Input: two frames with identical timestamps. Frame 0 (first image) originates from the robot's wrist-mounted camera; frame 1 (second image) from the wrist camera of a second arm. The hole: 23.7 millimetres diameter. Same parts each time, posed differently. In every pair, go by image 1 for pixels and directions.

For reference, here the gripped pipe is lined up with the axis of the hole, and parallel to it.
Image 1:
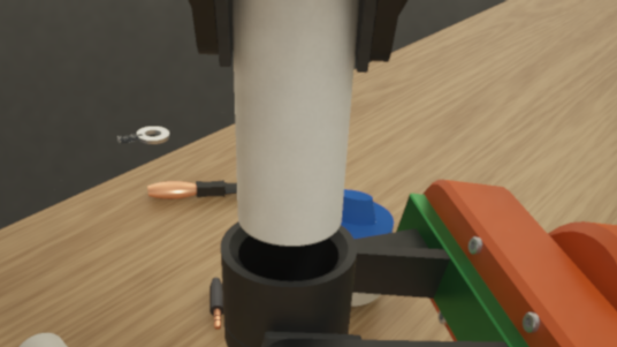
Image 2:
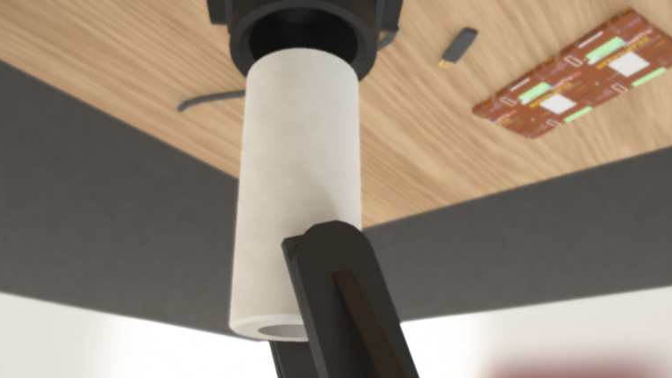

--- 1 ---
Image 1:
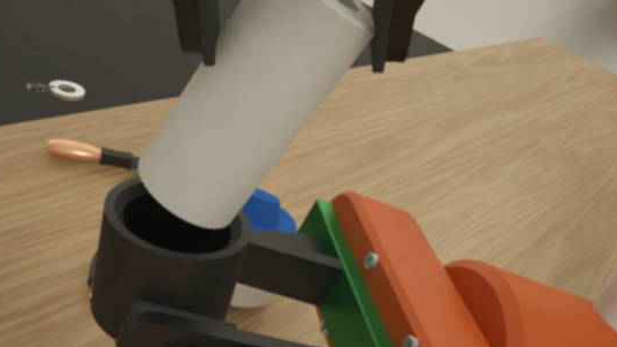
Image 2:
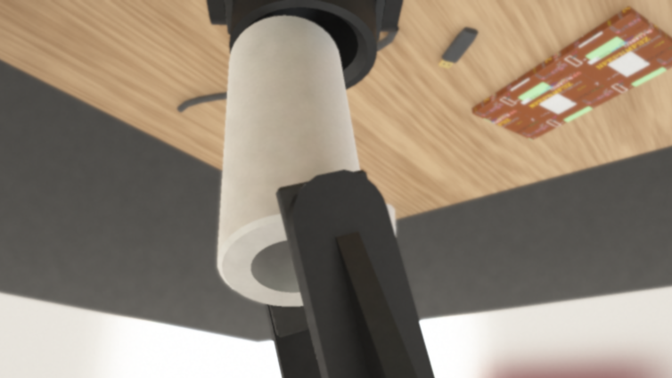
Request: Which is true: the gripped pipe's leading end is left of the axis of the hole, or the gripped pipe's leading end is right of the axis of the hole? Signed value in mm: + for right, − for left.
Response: 0.3
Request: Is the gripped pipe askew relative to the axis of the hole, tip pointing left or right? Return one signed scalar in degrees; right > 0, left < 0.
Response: -19
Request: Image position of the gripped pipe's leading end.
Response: (187, 189)
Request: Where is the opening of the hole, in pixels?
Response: (180, 215)
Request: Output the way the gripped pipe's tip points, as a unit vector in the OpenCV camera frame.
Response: [-0.60, 0.65, 0.47]

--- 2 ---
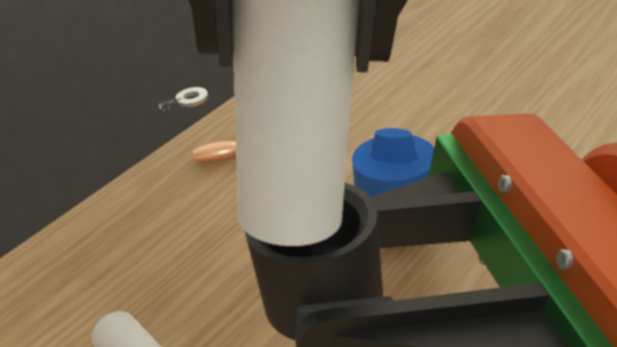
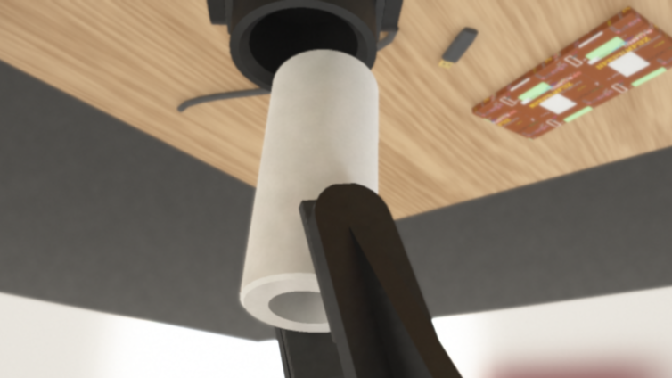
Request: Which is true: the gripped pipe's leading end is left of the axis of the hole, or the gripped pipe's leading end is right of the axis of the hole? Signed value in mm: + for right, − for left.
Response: -4.6
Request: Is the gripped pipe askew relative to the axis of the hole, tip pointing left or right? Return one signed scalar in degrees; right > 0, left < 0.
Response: -11
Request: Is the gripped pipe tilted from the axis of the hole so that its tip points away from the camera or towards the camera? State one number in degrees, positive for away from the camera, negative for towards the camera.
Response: -5
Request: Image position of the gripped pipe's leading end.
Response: (289, 216)
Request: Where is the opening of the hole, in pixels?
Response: (310, 218)
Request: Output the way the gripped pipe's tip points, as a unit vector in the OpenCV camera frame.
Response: [-0.05, 0.79, 0.61]

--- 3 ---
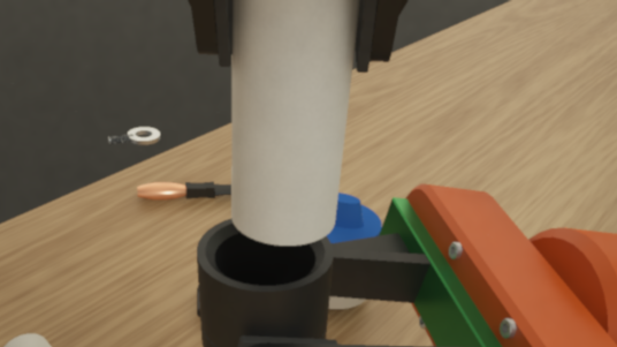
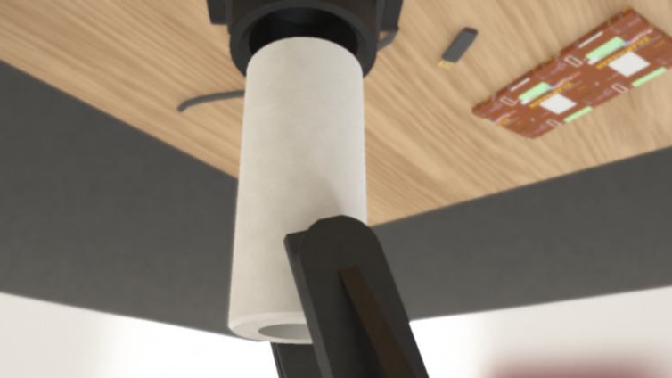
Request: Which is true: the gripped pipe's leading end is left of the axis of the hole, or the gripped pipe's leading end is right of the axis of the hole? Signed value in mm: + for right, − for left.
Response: 3.9
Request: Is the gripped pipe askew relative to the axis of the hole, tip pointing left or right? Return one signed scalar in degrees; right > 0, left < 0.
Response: -1
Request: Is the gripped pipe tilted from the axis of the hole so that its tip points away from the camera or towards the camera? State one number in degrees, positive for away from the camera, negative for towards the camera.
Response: 0
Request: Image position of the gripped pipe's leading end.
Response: (283, 216)
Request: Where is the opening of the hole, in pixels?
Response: (265, 249)
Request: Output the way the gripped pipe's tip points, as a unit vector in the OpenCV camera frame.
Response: [-0.08, 0.79, 0.61]
